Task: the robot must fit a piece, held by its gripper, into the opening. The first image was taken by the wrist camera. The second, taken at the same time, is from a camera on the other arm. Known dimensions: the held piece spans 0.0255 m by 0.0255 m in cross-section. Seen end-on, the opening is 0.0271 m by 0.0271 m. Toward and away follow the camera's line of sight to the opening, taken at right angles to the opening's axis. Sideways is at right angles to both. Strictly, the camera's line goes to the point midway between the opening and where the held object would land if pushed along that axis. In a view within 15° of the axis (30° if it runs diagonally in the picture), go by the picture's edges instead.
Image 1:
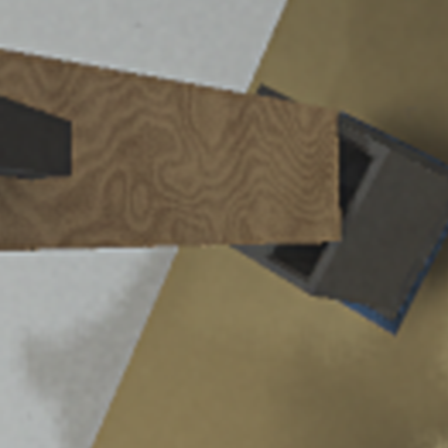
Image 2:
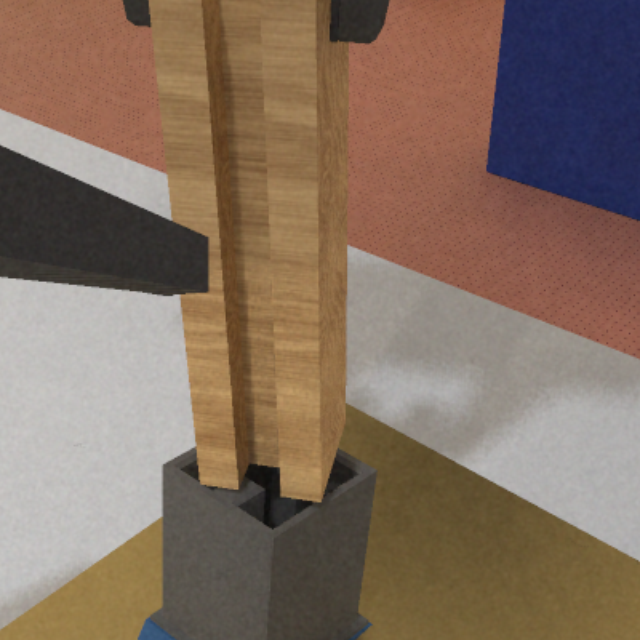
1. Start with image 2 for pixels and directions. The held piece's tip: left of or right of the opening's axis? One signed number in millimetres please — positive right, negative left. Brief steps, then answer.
Tip at (274,456), opening at (269,467)
Gap along the axis ≈ 2.2 mm
Pushed straight in, it lands at (274,464)
Its miss has a component of 4.2 px right
Scale that way ≈ 4.68 px/mm
Offset = 4.2 / 4.68 = 0.9 mm
Answer: 0.9
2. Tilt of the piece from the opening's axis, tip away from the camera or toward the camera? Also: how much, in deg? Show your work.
Tip at (274,456)
50 mm back along its center line: (265,255)
If it were straight, that would be at (290,242)
The difference has a component of 11.9 px toward the camera
At about 2.37 px/mm, that's 11.9 / 2.37 = 5.0 mm
Its rear end leans asin(5.0 / 50) = 6° that way, so its tip points away from the camera
Answer: away, 6 degrees
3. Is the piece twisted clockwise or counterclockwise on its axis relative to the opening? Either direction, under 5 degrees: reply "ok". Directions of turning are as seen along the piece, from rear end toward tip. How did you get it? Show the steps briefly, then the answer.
Across its tip, its midline runs from (222,449) to (328,464)
Matched to the opening, that would run from (236,433) to (315,481)
So it's rolled about 29° counterclockwise
Answer: counterclockwise
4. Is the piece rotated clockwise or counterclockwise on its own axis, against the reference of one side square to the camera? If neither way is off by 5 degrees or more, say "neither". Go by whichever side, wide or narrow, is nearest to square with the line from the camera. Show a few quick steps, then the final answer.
Across its tip, its midline runs from (222,449) to (328,464)
Square to the camera, that would run from (220,458) to (329,454)
So it's rolled about 16° clockwise
Answer: clockwise
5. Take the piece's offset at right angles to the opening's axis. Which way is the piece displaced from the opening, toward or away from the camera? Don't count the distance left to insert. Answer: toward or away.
away
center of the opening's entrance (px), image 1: (285,187)
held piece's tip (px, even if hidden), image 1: (284,179)
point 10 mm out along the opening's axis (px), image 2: (272,429)
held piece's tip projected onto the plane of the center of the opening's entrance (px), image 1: (288,181)
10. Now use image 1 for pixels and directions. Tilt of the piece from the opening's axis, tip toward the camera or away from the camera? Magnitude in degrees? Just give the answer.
toward, 1 degree
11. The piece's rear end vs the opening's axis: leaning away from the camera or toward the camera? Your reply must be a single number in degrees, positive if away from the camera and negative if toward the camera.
1
